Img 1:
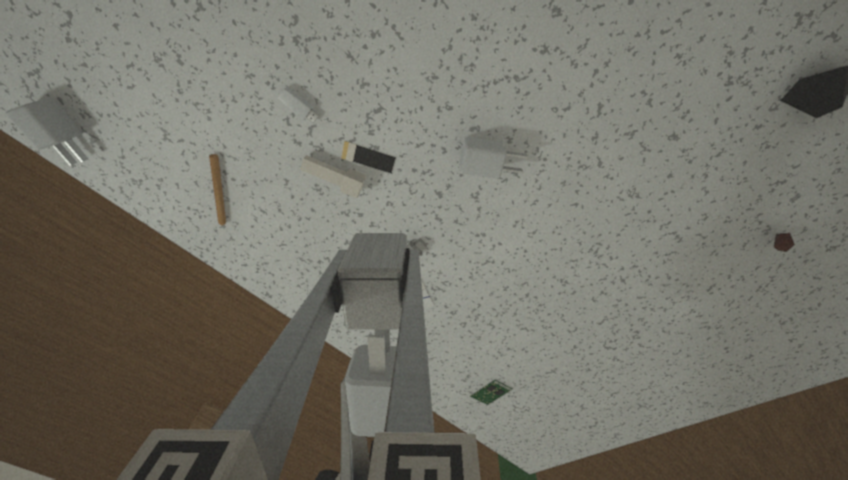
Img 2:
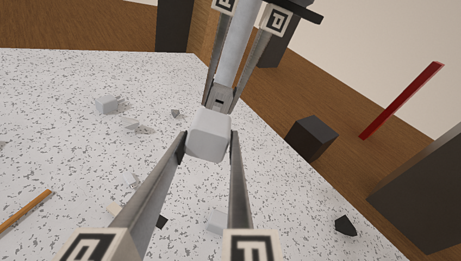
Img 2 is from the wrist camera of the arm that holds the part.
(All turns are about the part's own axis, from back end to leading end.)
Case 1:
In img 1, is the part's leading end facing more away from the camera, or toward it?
toward
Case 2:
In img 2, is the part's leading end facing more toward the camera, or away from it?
away
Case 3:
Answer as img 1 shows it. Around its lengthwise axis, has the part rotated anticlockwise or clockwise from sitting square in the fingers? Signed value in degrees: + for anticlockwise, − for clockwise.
19.8
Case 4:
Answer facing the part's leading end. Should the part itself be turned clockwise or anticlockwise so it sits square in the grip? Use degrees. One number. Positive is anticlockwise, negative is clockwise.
-19.8
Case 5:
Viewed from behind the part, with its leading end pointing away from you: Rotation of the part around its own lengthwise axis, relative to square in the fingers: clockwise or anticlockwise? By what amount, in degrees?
clockwise, 19.8°
